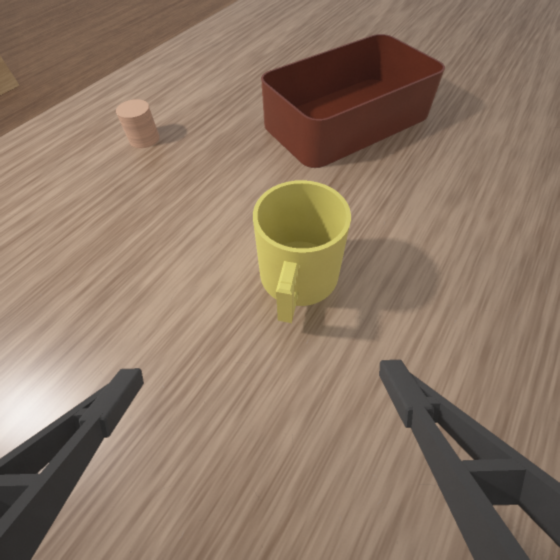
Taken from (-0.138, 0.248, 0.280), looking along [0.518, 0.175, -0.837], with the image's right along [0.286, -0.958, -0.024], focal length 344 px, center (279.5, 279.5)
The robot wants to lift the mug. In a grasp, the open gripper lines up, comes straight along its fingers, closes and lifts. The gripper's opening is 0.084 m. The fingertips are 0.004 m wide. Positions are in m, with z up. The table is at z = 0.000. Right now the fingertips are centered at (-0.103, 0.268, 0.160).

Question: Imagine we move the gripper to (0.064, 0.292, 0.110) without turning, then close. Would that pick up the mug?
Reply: No
